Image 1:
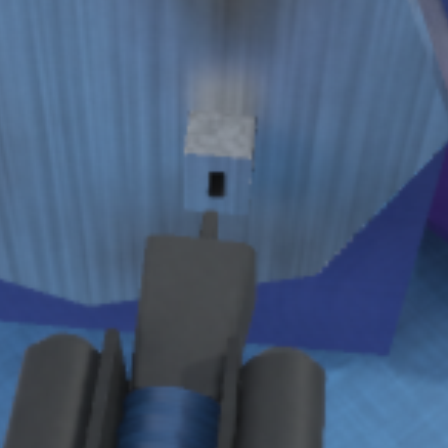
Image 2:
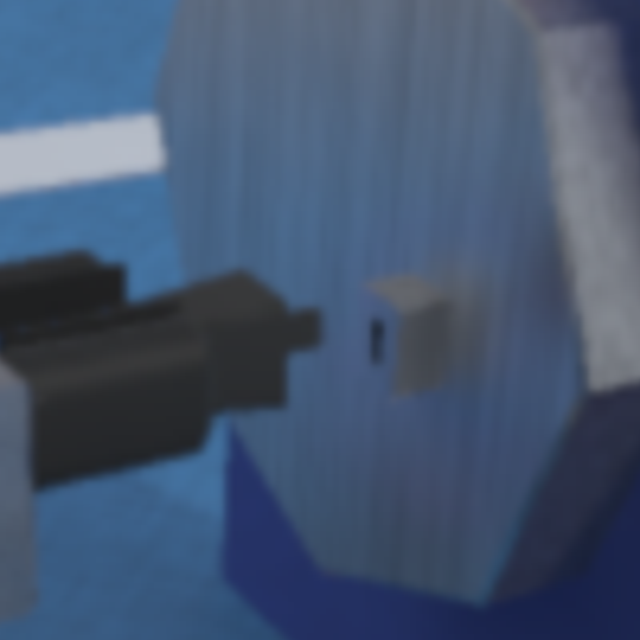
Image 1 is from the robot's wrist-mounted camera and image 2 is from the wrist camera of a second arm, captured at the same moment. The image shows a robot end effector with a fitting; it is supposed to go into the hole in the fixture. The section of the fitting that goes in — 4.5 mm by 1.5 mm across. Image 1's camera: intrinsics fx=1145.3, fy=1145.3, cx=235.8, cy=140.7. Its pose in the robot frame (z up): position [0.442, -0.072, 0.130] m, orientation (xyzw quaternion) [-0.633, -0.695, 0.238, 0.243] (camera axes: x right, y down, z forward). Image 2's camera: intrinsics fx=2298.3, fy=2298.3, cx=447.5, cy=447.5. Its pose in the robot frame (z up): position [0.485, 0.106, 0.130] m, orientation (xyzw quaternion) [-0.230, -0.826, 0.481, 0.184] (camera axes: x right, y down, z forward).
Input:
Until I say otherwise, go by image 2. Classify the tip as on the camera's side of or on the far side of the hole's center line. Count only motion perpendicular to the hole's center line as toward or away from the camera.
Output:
camera's side
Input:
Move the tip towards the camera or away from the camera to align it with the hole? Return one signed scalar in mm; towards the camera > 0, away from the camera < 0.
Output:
-2
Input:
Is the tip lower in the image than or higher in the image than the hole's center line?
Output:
higher
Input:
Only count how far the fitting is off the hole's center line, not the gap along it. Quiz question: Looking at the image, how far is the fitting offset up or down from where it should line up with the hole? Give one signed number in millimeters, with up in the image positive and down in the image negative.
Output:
+3 mm
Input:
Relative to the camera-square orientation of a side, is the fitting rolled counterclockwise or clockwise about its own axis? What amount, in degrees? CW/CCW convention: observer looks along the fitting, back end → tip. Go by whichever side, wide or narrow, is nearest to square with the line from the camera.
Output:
Hard to tell from this view: probably between 50 deg clockwise and 19 deg counterclockwise. I'd look again from closer, or from another side.
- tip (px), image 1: [211, 221]
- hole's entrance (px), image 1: [216, 185]
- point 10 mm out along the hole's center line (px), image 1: [208, 256]
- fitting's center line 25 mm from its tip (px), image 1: [172, 433]
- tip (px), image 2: [318, 326]
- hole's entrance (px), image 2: [376, 341]
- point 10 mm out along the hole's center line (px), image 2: [295, 358]
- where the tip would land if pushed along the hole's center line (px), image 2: [378, 314]
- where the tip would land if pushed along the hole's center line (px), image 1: [217, 168]
